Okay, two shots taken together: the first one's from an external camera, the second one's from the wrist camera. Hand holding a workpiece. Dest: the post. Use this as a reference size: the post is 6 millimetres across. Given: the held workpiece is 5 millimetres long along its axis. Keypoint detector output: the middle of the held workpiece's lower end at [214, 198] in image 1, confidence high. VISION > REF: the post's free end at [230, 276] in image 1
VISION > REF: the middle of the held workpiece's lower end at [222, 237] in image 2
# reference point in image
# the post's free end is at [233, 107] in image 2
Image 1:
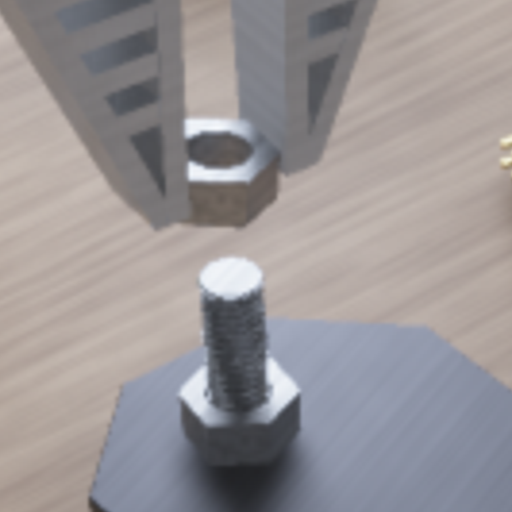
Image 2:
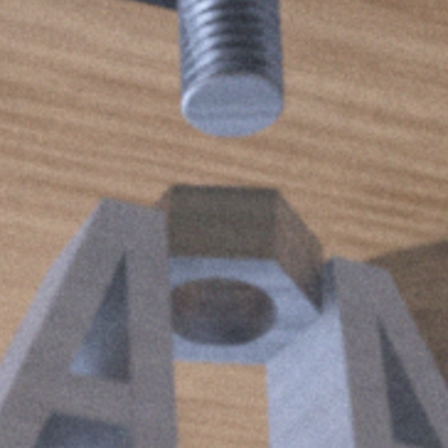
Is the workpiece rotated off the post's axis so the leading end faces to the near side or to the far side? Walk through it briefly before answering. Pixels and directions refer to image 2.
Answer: If it were straight, the workpiece would be seen about 56° from end-on
It's seen about 52° from end-on
Its back end leans 56 - 52 = 4° to the near side, so its leading end points to the far side
Answer: Far side

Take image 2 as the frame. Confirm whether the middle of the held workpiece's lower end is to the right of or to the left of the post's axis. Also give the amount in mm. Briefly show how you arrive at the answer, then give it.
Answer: Leading end at [222, 237], post at [233, 107]
Gap along the axis ≈ 7.6 mm
Pushed straight on, it lands at [218, 125]
Its miss has a component of 15.6 px left
Scale that way ≈ 17.69 px/mm
Offset = 15.6 / 17.69 = 0.9 mm
Answer: 0.9 mm left

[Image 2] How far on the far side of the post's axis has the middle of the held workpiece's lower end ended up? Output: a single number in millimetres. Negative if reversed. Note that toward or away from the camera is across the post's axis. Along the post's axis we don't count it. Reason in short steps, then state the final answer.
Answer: Image 2: leading end at [222, 237], post at [233, 107]
Image 1: leading end at [214, 198], post at [230, 276]
Let g be the gap along the axis, d the offset away from image 2's camera, and s the offset to the right in image 2
s ≈ -0.9 mm
In image 2 it looks 7.0 mm out along the axis: 0.79 g + 0.61 d = 7.0
In image 1 it looks -0.9 mm across the axis (right is positive): -0.86 d - 0.52 s = -0.9
Solving: g = 7.6 mm, d = 1.6 mm
Answer: 1.6

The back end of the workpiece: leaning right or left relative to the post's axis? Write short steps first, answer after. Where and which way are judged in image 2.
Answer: Leading end at [222, 237]
10 mm back along its center line: [214, 389]
If it were straight, that would be at [228, 396]
The difference has a component of 13.4 px left
At about 19.14 px/mm, that's 13.4 / 19.14 = 0.7 mm
Its back end leans asin(0.7 / 10) = 4° that way, so its leading end points right
Answer: Left
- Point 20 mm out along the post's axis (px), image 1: [217, 90]
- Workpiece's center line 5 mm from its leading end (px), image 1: [217, 150]
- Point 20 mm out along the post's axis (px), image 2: [246, 421]
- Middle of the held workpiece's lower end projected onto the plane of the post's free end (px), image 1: [220, 267]

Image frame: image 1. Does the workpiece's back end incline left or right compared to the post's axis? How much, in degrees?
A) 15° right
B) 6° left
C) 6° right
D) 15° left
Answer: C

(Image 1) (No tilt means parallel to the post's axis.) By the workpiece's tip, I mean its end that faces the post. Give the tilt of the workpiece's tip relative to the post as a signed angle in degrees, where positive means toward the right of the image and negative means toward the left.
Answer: -6°
